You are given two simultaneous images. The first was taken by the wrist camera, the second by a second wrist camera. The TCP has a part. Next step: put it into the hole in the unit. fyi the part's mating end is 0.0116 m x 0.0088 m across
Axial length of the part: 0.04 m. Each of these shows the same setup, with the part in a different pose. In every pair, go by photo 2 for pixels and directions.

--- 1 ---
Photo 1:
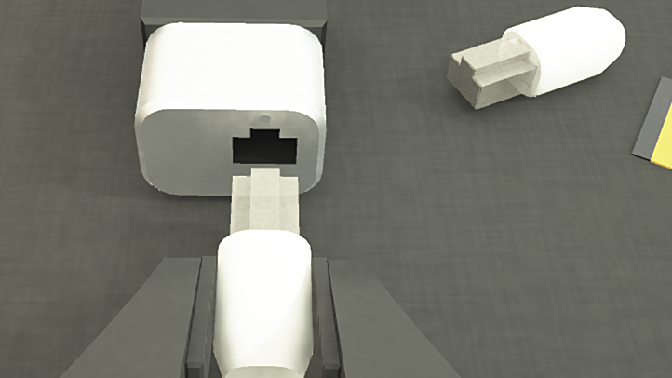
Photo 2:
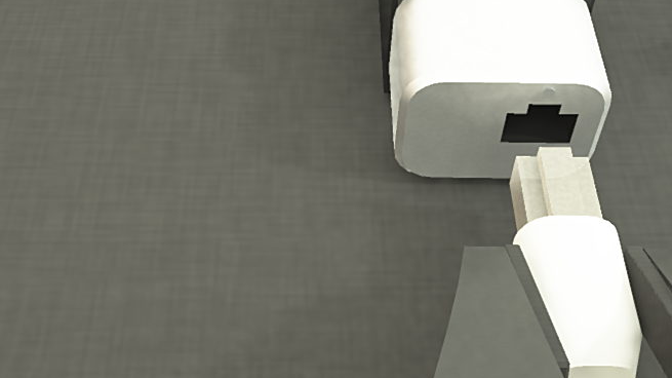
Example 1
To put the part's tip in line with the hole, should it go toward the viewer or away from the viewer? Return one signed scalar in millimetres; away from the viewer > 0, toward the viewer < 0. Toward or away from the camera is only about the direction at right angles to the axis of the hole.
-0.1
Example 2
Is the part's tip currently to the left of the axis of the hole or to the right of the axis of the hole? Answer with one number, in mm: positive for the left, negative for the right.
-0.2
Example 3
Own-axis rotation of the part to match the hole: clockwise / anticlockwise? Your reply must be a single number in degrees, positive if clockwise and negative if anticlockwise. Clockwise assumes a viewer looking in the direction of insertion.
0
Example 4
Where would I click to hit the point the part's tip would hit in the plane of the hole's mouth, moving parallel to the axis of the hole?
(539, 128)

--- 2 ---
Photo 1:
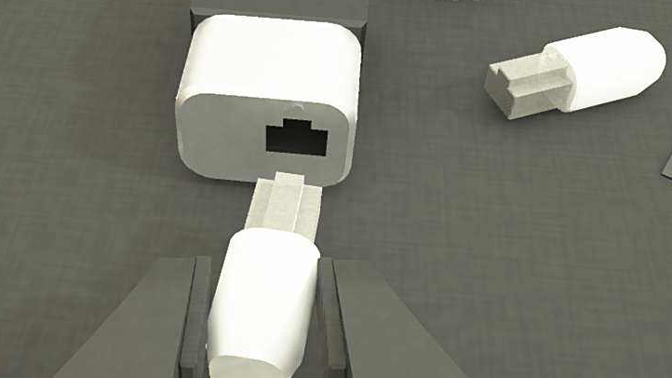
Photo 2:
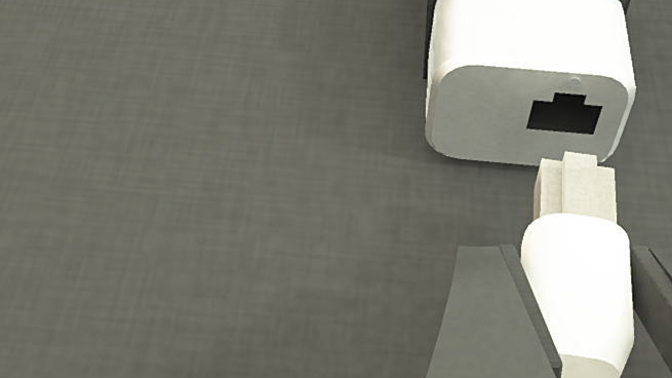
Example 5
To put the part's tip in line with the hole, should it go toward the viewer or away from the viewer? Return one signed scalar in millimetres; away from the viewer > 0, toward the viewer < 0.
2.1
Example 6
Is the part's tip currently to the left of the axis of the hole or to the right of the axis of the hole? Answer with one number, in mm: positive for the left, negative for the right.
-0.8
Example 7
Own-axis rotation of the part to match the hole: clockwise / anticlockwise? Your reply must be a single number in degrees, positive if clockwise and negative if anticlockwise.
0
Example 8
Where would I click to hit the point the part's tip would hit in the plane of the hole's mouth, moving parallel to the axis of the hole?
(567, 108)

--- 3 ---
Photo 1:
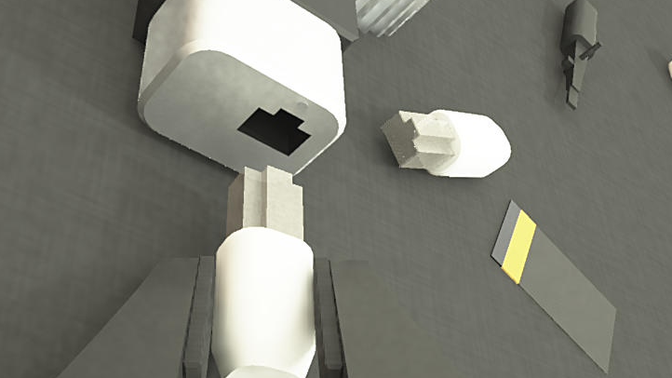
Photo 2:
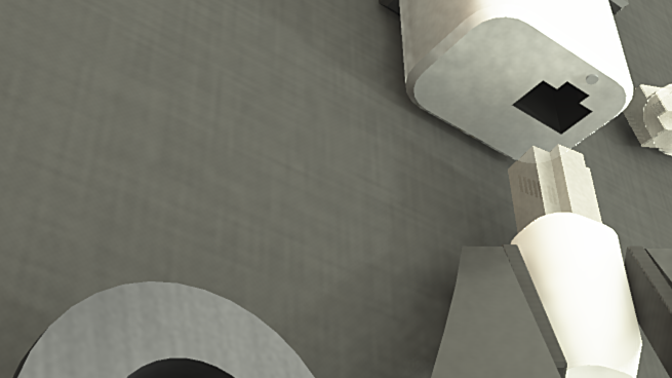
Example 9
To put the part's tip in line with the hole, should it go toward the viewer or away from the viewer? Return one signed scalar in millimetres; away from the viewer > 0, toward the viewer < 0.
-2.8
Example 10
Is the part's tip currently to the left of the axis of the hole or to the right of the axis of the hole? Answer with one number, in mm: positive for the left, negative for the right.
2.5
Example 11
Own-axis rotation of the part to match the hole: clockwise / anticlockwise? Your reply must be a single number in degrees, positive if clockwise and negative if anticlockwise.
8
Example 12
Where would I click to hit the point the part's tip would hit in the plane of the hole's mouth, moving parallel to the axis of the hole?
(539, 122)

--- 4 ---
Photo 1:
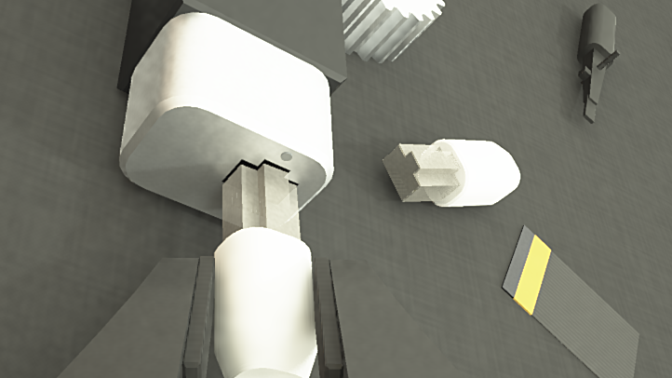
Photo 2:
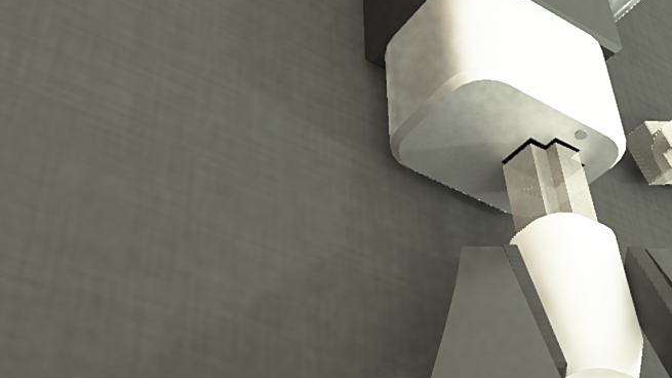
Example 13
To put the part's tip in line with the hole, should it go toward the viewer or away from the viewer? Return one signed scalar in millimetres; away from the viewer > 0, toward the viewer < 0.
0.1
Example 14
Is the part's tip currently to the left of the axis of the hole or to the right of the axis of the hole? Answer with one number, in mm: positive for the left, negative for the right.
0.1
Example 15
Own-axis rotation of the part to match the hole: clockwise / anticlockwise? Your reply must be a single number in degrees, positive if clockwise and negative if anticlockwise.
0
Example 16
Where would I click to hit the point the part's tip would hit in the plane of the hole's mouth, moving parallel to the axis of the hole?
(542, 163)
